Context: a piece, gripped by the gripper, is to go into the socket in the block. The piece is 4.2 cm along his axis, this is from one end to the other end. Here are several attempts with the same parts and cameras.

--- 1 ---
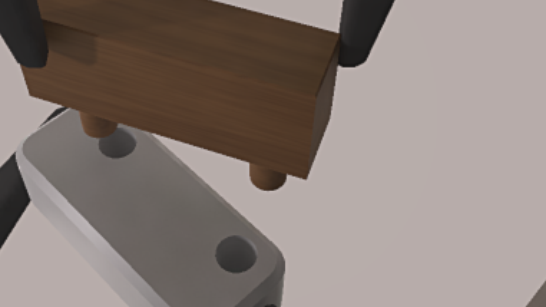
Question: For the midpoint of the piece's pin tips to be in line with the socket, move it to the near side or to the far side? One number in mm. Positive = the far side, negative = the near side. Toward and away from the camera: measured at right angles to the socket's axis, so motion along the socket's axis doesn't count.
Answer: -7

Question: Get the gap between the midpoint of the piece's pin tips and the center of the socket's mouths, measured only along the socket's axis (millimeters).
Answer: 7

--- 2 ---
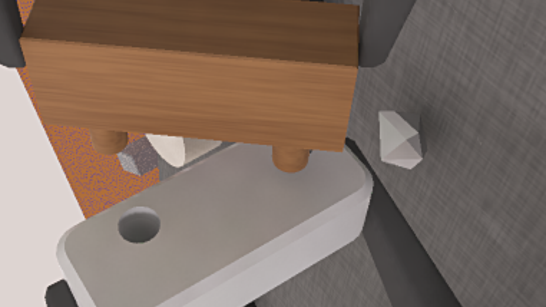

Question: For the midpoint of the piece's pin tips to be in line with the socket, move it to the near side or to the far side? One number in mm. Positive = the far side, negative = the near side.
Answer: -8

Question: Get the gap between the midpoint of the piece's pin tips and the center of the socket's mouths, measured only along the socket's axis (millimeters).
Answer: 2
